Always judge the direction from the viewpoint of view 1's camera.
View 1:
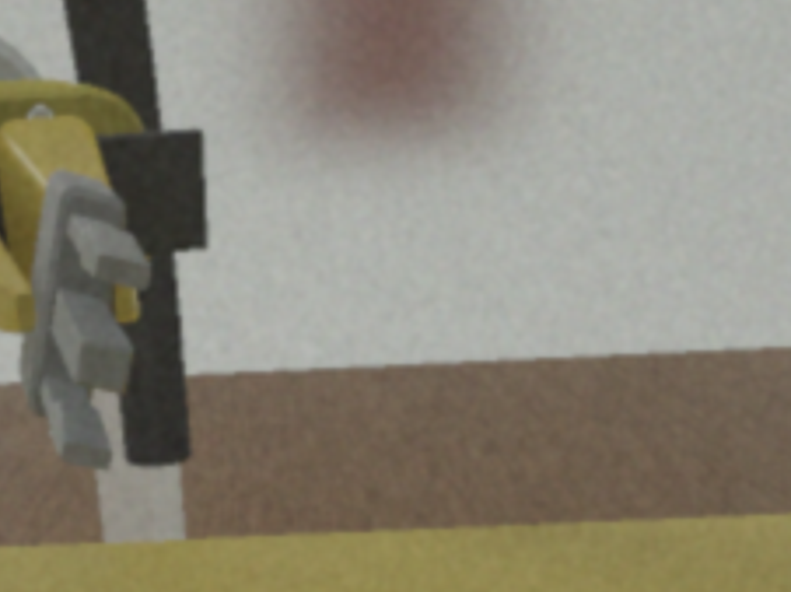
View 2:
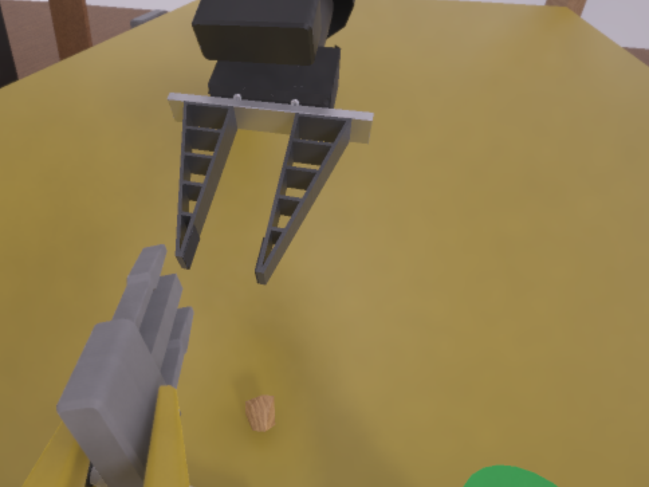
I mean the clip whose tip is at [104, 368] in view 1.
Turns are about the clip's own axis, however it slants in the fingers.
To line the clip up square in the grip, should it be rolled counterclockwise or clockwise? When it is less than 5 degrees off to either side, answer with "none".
Counterclockwise
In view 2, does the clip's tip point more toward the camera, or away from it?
Away
